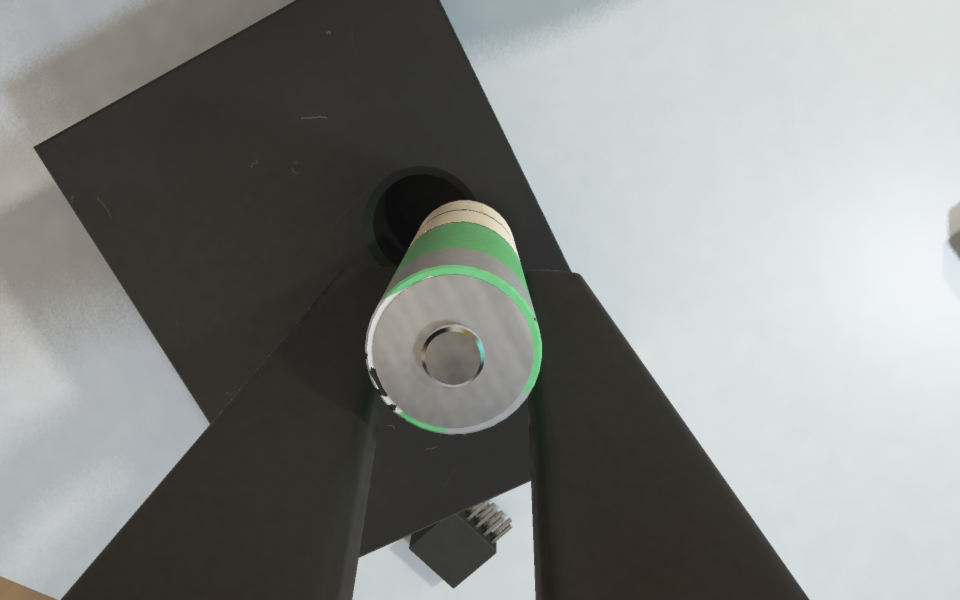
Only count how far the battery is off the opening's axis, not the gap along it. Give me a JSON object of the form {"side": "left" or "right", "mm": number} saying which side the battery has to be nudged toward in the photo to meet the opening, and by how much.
{"side": "left", "mm": 6.4}
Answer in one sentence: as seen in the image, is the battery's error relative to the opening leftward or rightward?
Its error is rightward.
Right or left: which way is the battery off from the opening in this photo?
It's off to the right.
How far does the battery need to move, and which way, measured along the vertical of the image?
2.6 mm toward the top
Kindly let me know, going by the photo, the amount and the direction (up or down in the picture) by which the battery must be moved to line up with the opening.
Up, 2.6 mm
